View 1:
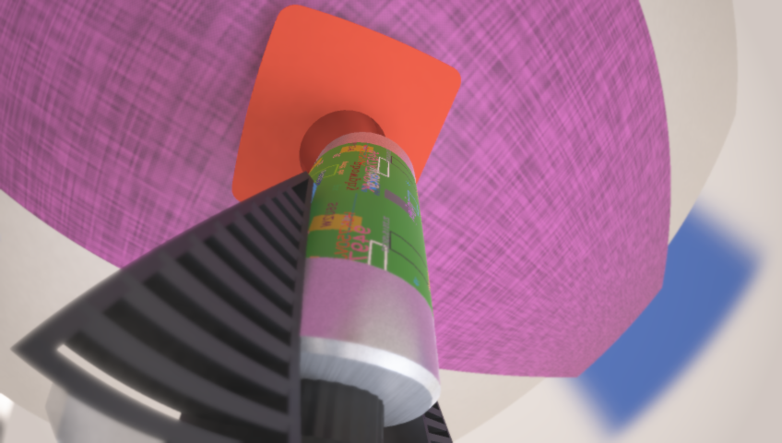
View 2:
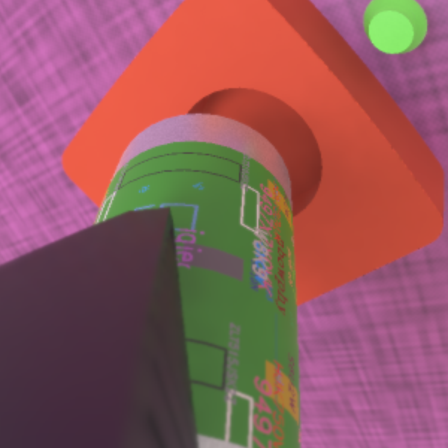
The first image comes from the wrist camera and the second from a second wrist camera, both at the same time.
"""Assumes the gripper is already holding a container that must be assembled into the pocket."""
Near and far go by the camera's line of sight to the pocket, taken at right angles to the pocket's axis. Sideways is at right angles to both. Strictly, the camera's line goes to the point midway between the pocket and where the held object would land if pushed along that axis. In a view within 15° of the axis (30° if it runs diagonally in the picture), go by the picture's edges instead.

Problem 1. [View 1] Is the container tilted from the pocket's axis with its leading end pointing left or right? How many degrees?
right, 18 degrees
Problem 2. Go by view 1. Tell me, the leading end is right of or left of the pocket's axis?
right
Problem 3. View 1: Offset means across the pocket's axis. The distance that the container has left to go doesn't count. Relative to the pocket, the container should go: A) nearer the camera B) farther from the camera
A
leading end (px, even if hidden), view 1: (363, 179)
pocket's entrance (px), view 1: (344, 154)
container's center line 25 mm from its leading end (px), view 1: (359, 205)
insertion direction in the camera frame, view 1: [-0.31, -0.52, 0.80]
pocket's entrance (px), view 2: (246, 160)
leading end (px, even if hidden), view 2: (203, 187)
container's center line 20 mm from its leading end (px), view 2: (195, 232)
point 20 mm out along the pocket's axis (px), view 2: (225, 187)
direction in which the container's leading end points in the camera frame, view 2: [0.04, -0.75, 0.66]
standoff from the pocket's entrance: 30.0 mm
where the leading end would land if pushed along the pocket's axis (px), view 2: (239, 146)
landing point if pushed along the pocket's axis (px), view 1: (352, 159)
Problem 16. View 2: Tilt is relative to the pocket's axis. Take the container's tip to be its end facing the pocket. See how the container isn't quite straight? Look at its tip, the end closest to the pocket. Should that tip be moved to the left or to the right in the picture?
Right
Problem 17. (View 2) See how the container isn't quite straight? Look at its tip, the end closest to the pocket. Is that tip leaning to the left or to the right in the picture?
Left
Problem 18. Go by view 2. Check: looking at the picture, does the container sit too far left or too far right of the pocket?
Too far left
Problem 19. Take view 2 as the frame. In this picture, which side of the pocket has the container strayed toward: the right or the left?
It has strayed toward the left.
